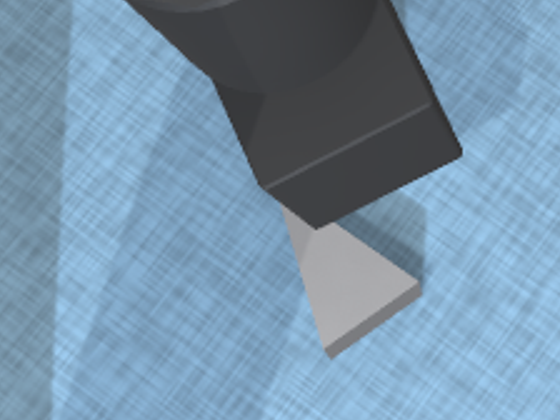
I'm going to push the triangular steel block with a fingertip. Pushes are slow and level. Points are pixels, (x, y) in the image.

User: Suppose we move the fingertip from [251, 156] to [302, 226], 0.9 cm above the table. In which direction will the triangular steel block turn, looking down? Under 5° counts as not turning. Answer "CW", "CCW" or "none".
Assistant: none
